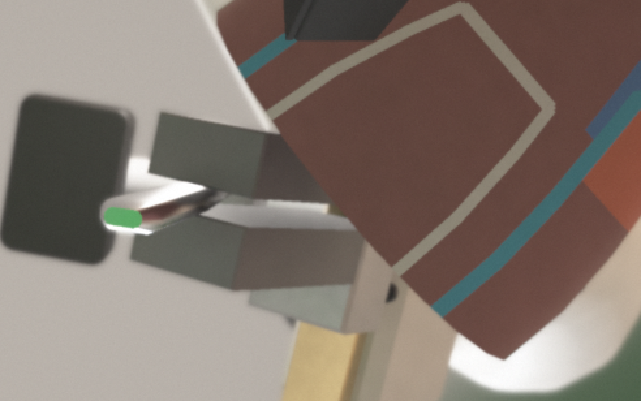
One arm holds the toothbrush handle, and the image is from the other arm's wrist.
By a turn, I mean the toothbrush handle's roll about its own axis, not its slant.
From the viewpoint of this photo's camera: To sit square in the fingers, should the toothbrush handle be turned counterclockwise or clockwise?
Clockwise
